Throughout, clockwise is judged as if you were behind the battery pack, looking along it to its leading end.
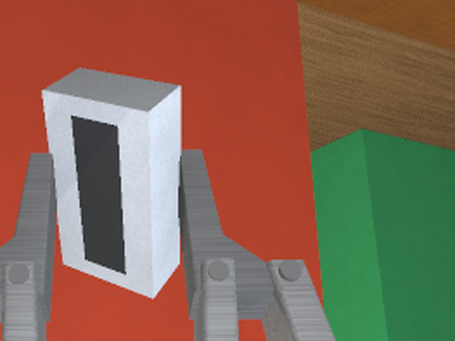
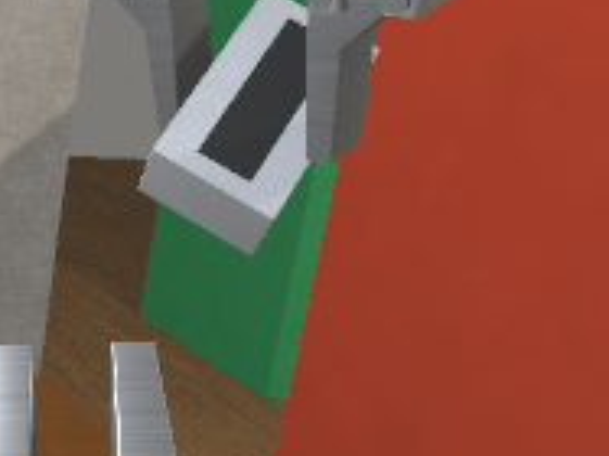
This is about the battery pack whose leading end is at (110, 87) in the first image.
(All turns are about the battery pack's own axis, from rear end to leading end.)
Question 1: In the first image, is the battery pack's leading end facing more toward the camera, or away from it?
toward

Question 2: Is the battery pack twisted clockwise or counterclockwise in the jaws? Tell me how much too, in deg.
counterclockwise, 31.7 deg

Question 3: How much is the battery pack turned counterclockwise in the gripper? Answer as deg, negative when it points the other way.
31.7
